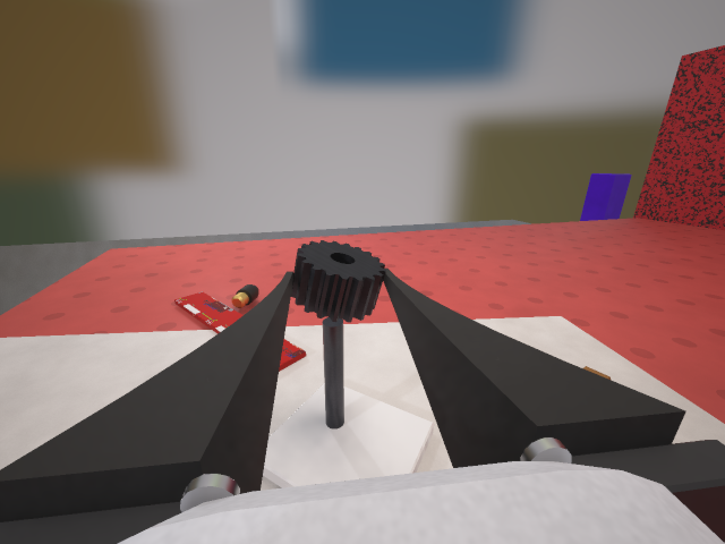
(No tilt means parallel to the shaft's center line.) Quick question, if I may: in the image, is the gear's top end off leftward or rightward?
It is off 12.4° rightward.

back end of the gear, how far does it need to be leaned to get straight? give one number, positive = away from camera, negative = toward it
+6.9°

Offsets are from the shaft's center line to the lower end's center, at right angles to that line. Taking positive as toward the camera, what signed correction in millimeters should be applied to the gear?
-10 mm
